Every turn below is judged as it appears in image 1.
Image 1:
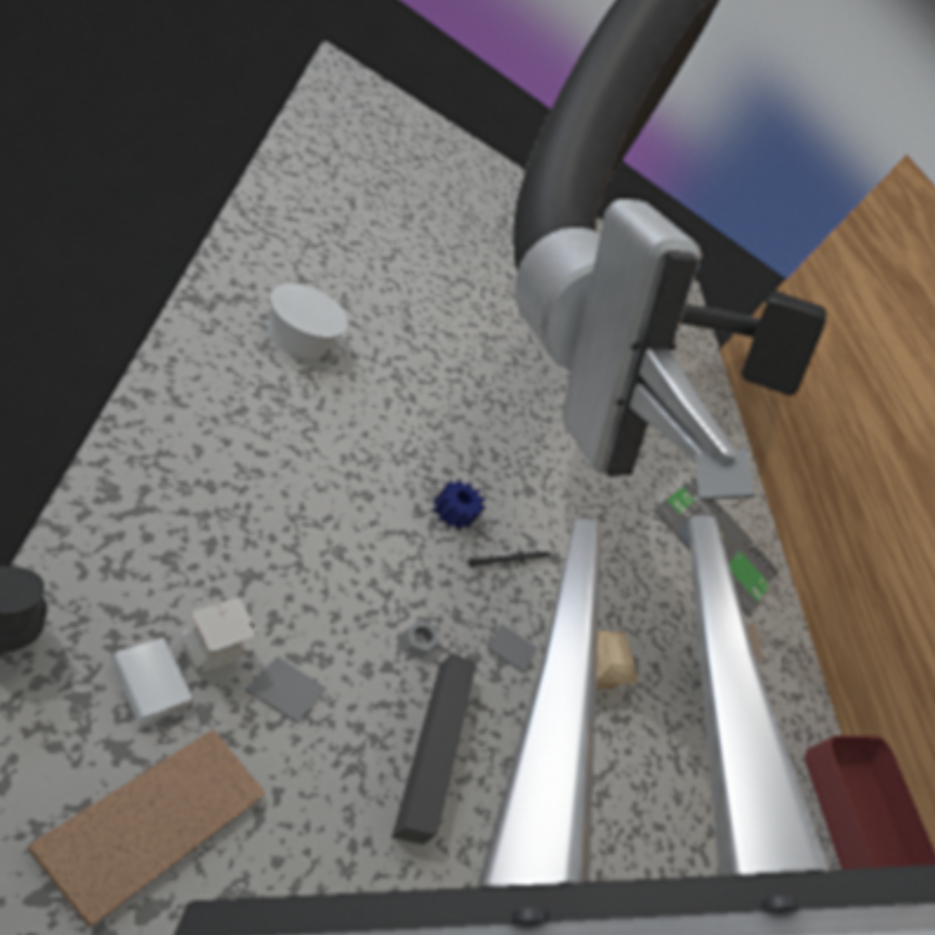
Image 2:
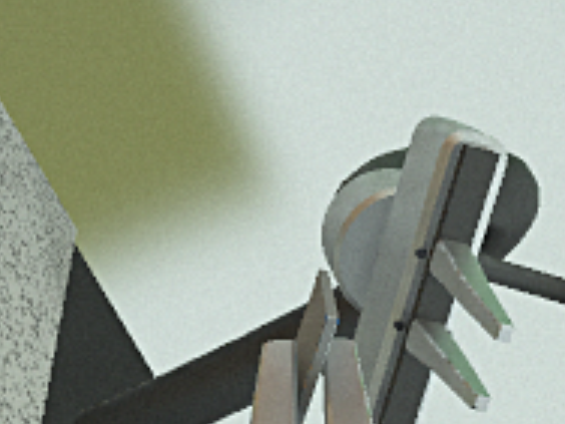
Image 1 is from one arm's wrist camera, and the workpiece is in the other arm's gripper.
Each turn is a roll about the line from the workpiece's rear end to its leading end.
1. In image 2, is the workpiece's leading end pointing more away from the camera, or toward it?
Away
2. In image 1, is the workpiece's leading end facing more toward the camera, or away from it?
Toward
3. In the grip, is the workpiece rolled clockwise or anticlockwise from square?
Anticlockwise
